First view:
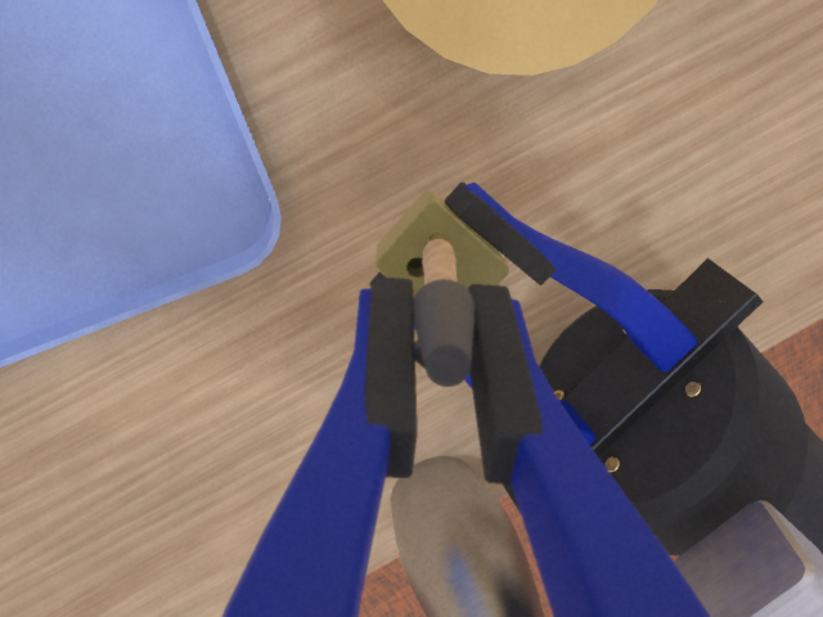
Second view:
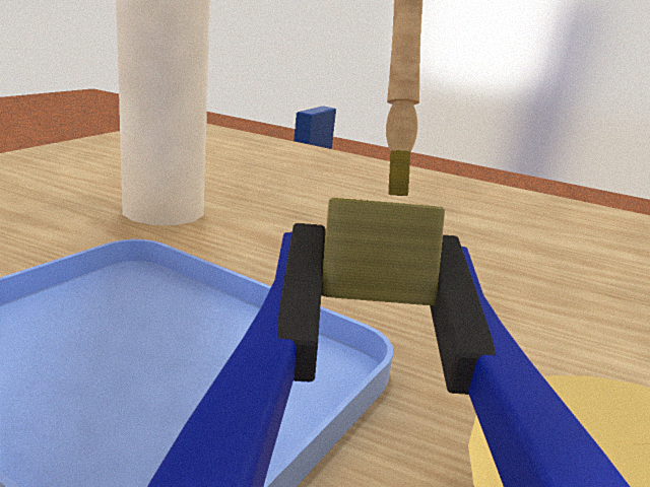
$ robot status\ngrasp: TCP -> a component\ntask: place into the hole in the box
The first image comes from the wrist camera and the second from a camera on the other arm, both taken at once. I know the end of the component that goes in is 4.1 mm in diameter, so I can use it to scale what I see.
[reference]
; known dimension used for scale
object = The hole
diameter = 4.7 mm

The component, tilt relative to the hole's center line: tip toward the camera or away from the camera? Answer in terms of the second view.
toward
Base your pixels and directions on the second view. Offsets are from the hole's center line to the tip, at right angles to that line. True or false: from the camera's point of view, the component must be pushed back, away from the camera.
False
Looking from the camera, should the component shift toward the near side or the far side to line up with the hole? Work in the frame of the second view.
Near side
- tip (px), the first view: [437, 241]
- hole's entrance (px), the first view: [417, 267]
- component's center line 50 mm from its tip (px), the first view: [443, 309]
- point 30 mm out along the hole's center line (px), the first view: [424, 307]
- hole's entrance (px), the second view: [360, 199]
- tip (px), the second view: [398, 195]
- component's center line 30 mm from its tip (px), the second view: [406, 46]
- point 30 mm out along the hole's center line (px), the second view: [373, 48]
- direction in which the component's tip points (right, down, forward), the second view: [-0.05, 1.00, 0.04]
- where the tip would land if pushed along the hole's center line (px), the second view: [397, 202]
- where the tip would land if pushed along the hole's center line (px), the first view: [437, 239]
